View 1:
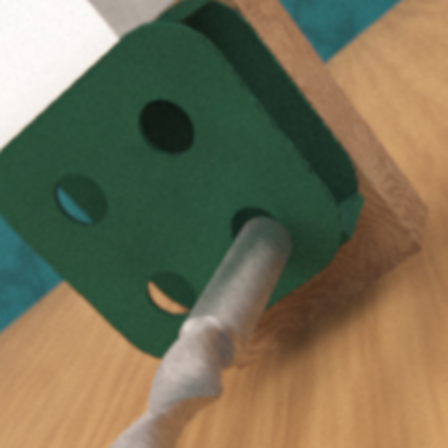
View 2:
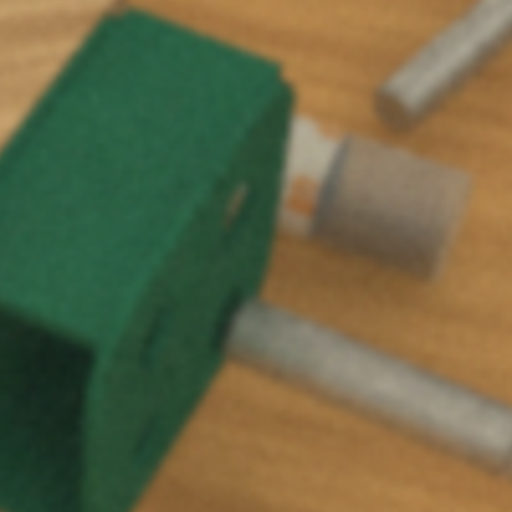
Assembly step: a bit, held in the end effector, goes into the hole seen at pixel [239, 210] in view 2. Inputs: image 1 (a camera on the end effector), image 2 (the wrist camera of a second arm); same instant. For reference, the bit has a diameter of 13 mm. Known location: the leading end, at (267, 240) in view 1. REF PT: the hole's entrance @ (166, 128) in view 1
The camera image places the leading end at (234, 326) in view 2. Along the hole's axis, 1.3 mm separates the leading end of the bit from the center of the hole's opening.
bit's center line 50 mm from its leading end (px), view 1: (217, 332)
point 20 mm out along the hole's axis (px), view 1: (139, 154)
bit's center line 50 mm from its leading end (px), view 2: (484, 433)
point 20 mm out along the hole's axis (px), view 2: (346, 253)
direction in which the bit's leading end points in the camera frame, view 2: [-0.88, -0.40, 0.26]
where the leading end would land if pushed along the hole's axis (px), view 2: (227, 323)
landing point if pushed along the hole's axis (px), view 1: (268, 238)
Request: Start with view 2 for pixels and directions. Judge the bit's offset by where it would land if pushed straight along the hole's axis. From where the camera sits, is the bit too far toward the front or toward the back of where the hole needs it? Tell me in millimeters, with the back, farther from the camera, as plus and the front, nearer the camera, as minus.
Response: +27.8 mm
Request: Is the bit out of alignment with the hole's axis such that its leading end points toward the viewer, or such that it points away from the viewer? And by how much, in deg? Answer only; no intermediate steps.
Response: 0°
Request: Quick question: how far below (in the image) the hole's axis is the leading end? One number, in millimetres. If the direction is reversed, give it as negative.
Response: 19.5
